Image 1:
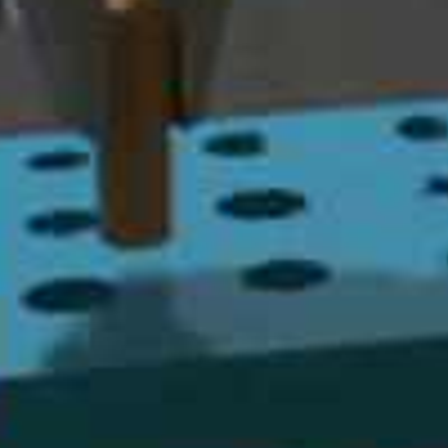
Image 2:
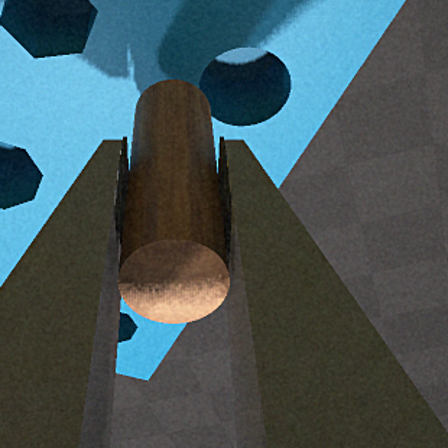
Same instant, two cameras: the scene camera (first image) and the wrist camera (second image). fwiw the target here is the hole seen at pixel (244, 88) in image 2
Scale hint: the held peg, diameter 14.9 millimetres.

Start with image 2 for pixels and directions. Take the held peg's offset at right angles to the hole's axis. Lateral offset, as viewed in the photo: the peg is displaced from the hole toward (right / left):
Left
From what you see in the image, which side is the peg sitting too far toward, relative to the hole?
The left
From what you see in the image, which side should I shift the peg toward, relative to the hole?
The right
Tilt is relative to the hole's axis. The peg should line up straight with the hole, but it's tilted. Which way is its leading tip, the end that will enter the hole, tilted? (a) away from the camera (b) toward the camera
a
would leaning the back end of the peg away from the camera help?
yes
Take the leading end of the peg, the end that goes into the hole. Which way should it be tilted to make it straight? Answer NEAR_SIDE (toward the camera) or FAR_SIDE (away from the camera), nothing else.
NEAR_SIDE
